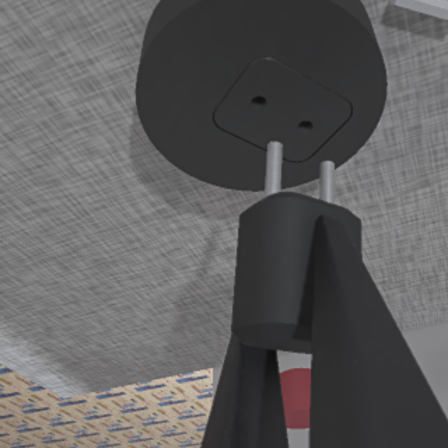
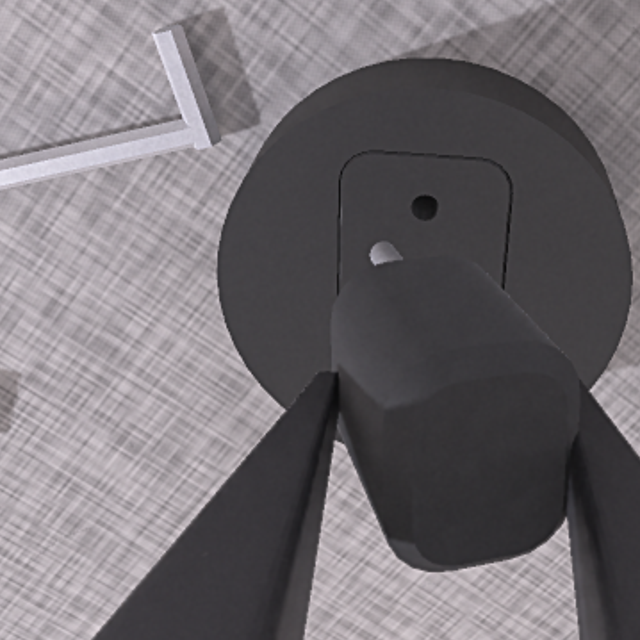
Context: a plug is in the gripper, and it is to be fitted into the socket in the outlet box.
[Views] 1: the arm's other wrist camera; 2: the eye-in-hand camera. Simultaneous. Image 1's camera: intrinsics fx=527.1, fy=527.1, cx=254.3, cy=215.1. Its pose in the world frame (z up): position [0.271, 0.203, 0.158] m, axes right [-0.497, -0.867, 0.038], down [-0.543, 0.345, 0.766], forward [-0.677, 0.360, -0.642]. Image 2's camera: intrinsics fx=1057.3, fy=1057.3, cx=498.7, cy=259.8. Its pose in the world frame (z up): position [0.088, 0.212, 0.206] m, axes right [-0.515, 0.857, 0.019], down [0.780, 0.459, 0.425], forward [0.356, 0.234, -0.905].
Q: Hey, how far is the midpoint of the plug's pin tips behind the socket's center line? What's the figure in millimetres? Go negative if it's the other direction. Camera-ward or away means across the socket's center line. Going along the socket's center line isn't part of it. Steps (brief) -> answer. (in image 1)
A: Image 1: tip at (301, 153), socket at (282, 115)
Image 2: tip at (382, 305), socket at (422, 253)
Let g be the gap along the axis, d the offset away from image 1's camera, and s the offset to the right in image 1
s ≈ 4.4 mm
In image 1 it looks 11.9 mm out along the axis: 0.64 g + 0.77 d - 0.02 s = 11.9
In image 2 it looks 9.5 mm out along the axis: 0.42 g - 0.64 d - 0.64 s = 9.5
Solving: g = 23.4 mm, d = -3.9 mm
Answer: -3.9

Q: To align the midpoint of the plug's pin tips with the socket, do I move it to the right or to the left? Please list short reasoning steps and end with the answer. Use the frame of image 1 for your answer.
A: Tip at (301, 153), socket at (282, 115)
Gap along the axis ≈ 23.4 mm
Pushed straight in, it lands at (294, 104)
Its miss has a component of 13.5 px to the right
Scale that way ≈ 3.07 px/mm
Offset = 13.5 / 3.07 = 4.4 mm
Answer: Left

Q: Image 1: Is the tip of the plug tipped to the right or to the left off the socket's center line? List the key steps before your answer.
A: Tip at (301, 153)
50 mm back along its center line: (297, 324)
If it were straight, that would be at (322, 301)
The difference has a component of 28.1 px to the left
At about 4.06 px/mm, that's 28.1 / 4.06 = 6.9 mm
Its rear end leans asin(6.9 / 50) = 8° that way, so its tip points to the right
Answer: Right

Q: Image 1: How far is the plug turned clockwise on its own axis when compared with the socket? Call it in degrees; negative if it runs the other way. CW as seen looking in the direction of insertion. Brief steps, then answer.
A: Across its tip, its midline runs from (268, 142) to (332, 164)
Matched to the socket, that would run from (269, 141) to (331, 165)
So it's rolled about 2° anticlockwise
Answer: -2

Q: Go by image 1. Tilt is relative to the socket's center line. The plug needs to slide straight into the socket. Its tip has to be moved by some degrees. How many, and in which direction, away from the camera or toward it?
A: 18 degrees, away from the camera.

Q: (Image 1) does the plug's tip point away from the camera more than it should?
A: no

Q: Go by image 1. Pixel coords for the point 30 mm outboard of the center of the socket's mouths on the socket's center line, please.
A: (290, 180)

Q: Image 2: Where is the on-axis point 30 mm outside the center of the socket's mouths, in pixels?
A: (414, 329)

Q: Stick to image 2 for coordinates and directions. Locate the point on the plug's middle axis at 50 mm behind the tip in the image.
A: (476, 448)

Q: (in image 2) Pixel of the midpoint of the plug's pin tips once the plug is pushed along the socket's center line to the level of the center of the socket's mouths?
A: (392, 248)

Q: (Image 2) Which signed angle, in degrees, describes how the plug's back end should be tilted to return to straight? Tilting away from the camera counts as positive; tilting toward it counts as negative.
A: +7°

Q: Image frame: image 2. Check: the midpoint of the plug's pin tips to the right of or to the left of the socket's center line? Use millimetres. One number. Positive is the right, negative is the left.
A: -5.8

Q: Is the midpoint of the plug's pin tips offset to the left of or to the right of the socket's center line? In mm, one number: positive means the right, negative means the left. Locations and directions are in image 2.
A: -5.8
